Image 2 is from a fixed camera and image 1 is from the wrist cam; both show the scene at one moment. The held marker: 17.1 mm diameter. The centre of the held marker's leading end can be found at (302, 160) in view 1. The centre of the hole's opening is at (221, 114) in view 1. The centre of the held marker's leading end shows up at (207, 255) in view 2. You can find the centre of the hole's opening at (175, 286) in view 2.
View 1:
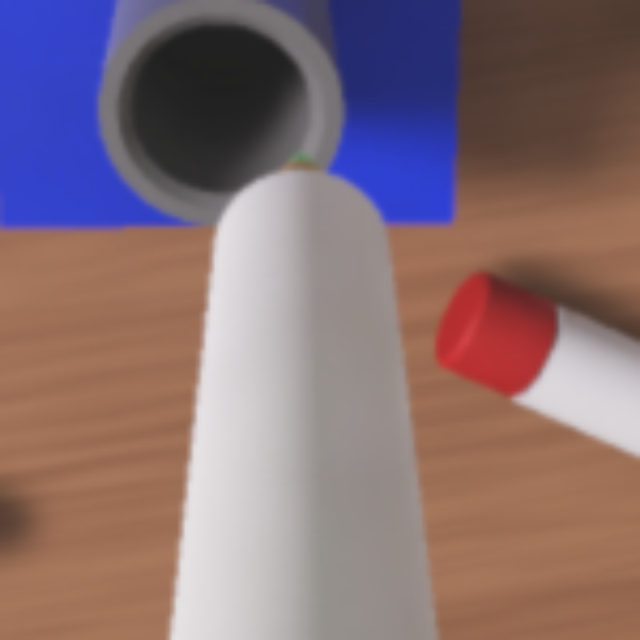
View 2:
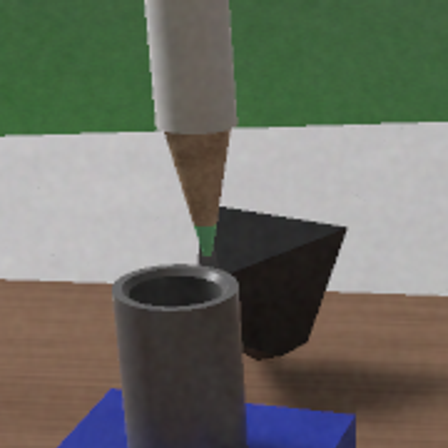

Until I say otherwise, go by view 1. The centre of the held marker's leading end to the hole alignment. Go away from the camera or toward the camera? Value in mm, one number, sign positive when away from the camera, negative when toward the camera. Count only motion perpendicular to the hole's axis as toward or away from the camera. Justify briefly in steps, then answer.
View 1: leading end at (302, 160), hole at (221, 114)
View 2: leading end at (207, 255), hole at (175, 286)
Let g be the gap along the axis, d the offset away from view 1's camera, and s the offset to the right in view 1
s ≈ 8.9 mm
In view 1 it looks 4.9 mm out along the axis: 0.34 g + 0.94 d - 0.06 s = 4.9
In view 2 it looks 6.6 mm out along the axis: 0.93 g - 0.34 d - 0.13 s = 6.6
Solving: g = 9.2 mm, d = 2.4 mm
Final answer: -2.4

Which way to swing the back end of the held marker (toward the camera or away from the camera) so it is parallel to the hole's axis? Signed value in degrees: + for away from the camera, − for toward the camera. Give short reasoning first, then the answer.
Leading end at (302, 160)
50 mm back along its center line: (303, 337)
If it were straight, that would be at (319, 362)
The difference has a component of 25.0 px toward the camera
At about 10.07 px/mm, that's 25.0 / 10.07 = 2.5 mm
Its back end leans asin(2.5 / 50) = 3° that way, so its leading end points away from the camera
Final answer: 3

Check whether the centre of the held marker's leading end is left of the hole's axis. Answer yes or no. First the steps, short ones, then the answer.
Leading end at (302, 160), hole at (221, 114)
Gap along the axis ≈ 9.2 mm
Pushed straight in, it lands at (299, 132)
Its miss has a component of 77.2 px right
Scale that way ≈ 8.64 px/mm
Offset = 77.2 / 8.64 = 8.9 mm
Final answer: no
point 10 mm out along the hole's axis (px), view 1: (221, 144)
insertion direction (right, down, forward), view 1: [-0.09, -0.45, 0.89]
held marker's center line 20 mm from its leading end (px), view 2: (200, 165)
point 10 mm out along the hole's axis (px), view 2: (172, 244)
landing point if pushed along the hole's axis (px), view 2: (210, 294)
